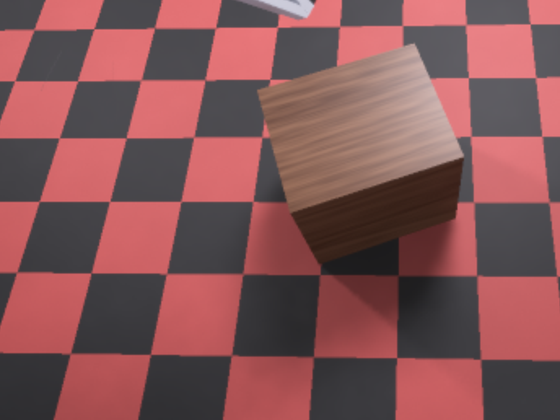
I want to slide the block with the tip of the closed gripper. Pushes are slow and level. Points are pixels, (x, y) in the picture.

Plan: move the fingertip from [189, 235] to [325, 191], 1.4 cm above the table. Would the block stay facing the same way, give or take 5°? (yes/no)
yes
